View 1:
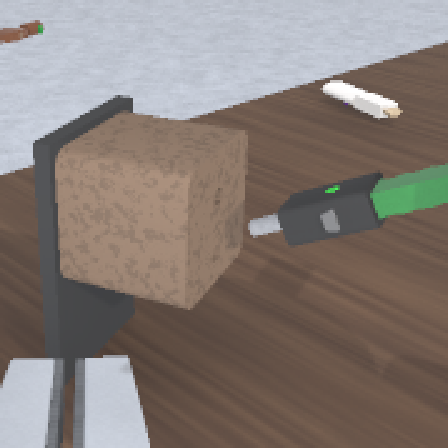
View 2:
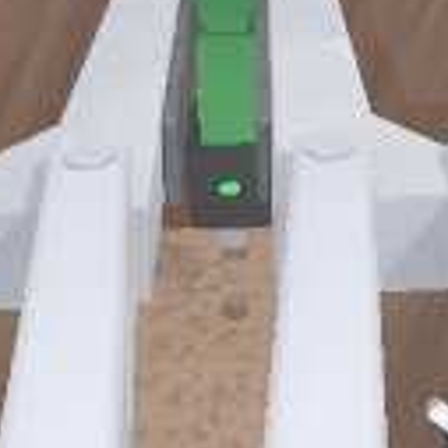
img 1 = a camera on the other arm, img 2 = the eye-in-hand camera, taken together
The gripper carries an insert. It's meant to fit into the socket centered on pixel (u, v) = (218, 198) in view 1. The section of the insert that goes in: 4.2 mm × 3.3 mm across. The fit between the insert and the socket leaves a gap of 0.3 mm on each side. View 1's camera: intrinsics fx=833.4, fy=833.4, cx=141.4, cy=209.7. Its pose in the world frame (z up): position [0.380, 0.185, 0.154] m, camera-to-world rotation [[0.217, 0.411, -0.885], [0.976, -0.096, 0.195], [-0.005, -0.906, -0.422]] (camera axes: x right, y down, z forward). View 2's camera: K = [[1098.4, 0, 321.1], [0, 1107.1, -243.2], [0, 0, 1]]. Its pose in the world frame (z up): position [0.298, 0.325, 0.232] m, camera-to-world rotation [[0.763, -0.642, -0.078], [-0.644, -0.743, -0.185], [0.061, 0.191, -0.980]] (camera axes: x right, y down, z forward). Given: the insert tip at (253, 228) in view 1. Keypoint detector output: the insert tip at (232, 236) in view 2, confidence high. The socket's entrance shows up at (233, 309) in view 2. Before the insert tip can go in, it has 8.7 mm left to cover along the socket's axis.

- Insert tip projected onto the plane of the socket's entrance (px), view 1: (217, 221)
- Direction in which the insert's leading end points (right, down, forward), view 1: [-0.79, 0.22, 0.57]

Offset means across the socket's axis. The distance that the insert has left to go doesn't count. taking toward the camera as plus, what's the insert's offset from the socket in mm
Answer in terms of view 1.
-3 mm

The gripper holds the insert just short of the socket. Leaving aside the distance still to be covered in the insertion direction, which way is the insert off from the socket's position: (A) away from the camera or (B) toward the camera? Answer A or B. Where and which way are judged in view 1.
A

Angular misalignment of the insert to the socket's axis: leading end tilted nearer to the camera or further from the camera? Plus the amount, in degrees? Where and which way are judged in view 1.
12.9 degrees further

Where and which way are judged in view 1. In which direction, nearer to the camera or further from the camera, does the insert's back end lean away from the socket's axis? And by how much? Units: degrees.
12.9 degrees nearer
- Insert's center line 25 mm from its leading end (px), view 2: (230, 144)

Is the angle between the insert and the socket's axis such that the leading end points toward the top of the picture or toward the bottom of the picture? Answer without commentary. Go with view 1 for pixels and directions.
Down

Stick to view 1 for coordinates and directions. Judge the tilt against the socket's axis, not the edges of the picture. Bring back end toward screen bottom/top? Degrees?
Toward screen bottom, 22.5°
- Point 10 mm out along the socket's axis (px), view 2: (232, 252)
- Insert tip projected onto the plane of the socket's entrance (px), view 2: (233, 285)
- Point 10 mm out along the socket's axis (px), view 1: (260, 206)
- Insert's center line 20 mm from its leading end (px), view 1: (337, 209)

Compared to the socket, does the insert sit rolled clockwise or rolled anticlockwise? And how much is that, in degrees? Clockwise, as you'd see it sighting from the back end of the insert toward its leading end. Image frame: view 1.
Can't tell exactly from this view: somewhere between 13.0 degrees clockwise and 20.0 degrees anticlockwise. I'd look again from closer, or from another side.
